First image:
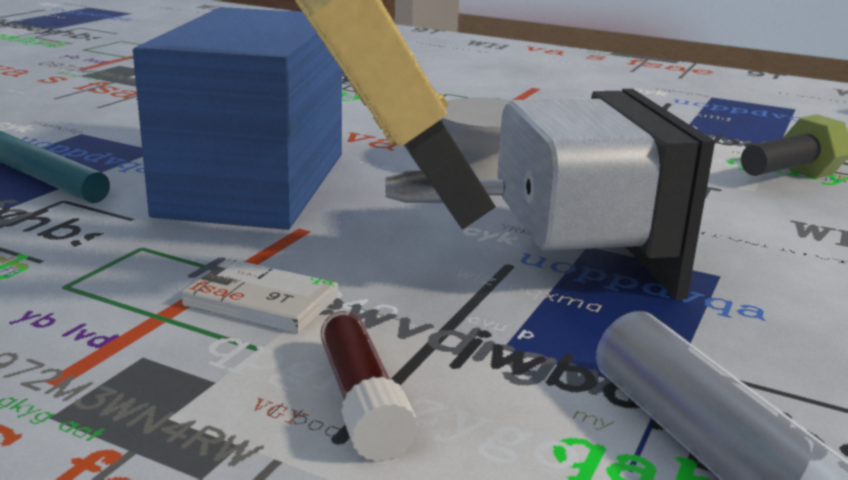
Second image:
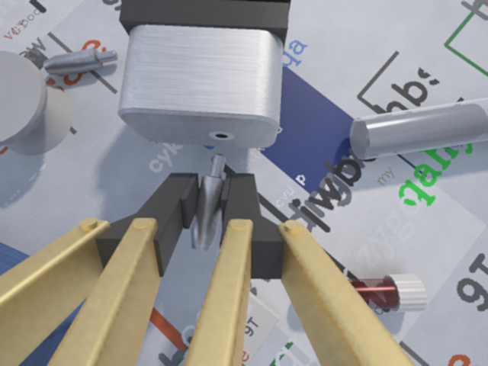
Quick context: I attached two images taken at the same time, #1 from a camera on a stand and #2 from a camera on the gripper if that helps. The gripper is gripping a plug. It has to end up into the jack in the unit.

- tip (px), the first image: (504, 187)
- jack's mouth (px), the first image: (528, 186)
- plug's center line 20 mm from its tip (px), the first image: (446, 187)
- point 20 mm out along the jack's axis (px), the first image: (472, 188)
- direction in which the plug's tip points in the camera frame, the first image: [1.00, 0.00, 0.07]
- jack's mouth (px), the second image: (221, 136)
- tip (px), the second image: (220, 155)
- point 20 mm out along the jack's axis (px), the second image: (217, 180)
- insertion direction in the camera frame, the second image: [0.07, -0.98, 0.16]
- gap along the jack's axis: 8.7 mm
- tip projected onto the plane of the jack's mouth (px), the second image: (221, 135)
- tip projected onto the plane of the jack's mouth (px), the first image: (528, 186)

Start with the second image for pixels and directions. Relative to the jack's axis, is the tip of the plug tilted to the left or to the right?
right

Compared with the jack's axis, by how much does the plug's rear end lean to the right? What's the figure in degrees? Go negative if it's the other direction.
-6.8

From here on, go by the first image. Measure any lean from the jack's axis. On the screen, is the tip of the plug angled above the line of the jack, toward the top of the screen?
No

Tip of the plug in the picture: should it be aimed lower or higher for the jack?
higher
